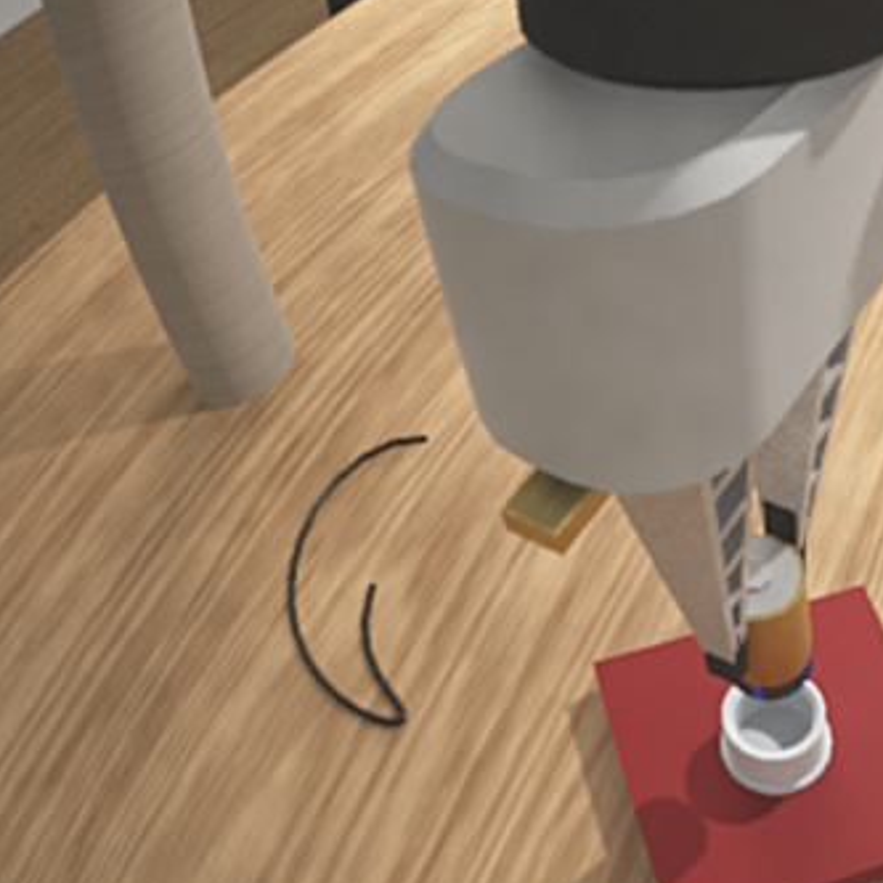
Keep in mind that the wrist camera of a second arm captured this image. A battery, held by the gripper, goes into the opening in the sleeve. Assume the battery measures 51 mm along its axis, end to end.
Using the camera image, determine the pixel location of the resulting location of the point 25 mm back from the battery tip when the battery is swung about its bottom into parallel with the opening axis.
(766, 615)
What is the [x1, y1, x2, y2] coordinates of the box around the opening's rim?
[732, 678, 814, 749]
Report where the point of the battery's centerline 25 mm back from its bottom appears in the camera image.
(762, 622)
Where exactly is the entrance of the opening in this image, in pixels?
(773, 713)
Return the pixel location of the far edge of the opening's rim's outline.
(770, 678)
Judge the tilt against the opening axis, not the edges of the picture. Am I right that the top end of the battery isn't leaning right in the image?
Yes
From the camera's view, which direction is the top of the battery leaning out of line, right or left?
Left
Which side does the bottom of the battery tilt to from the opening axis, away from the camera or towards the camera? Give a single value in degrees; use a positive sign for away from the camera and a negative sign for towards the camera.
5
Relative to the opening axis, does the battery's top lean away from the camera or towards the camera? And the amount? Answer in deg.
5° towards
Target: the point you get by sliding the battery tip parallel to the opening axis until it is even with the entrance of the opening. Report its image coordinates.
(773, 713)
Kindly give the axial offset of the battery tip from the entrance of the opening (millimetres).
32.7
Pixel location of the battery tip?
(769, 661)
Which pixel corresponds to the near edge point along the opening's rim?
(776, 749)
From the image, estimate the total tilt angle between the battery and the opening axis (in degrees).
6
